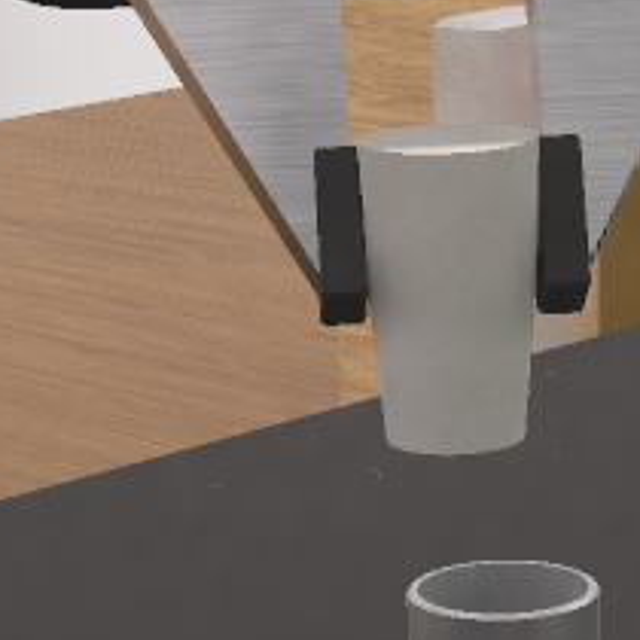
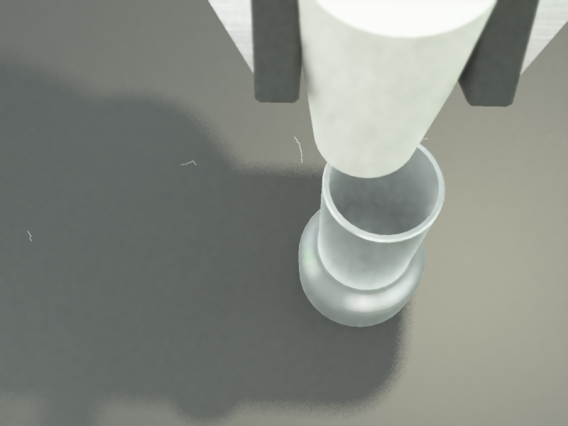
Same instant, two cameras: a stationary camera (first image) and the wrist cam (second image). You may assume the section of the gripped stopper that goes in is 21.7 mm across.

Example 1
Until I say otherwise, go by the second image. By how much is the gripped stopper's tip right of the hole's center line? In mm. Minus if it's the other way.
-5.7

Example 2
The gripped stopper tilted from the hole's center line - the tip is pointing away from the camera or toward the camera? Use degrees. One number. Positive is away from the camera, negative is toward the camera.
0

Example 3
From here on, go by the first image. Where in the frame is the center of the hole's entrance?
(502, 587)

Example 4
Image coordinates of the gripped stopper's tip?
(455, 436)

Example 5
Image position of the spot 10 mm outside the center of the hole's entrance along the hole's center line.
(501, 515)

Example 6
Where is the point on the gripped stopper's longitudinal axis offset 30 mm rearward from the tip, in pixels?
(449, 210)

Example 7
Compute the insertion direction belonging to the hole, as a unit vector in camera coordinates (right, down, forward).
[0.06, 0.95, 0.30]

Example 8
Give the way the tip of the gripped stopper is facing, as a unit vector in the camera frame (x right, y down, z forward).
[0.06, 0.95, 0.30]

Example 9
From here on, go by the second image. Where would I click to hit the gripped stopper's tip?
(365, 130)

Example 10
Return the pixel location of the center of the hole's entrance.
(383, 183)

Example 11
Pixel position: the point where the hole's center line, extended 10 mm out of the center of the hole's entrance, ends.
(390, 161)

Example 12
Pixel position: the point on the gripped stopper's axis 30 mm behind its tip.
(389, 10)

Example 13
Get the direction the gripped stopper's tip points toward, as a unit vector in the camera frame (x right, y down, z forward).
[0.03, 0.37, 0.93]

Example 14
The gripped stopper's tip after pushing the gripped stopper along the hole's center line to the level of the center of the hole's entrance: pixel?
(355, 180)

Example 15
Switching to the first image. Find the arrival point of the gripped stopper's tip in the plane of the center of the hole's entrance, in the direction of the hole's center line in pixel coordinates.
(459, 588)
